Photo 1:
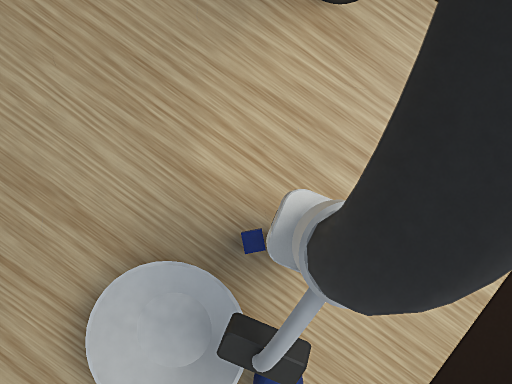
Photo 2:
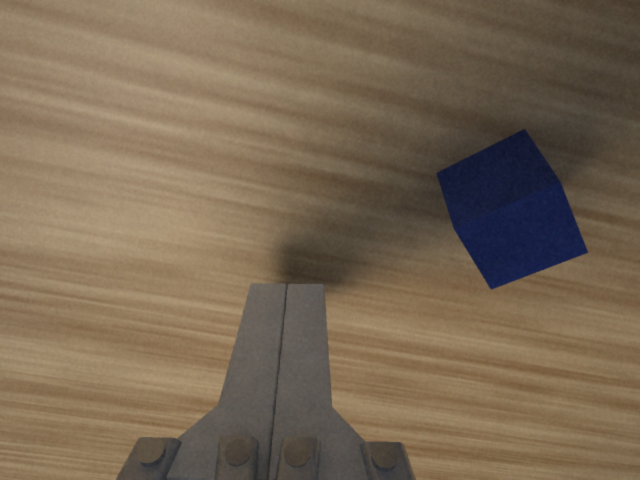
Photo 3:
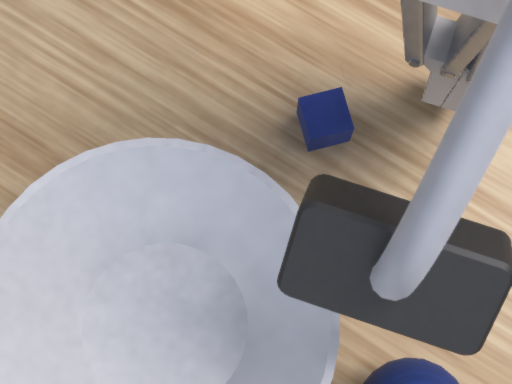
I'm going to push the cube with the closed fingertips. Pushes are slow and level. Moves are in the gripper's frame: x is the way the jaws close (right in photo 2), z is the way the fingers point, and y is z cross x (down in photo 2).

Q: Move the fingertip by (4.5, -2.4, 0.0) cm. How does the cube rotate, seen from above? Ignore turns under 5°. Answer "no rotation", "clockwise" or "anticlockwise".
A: anticlockwise
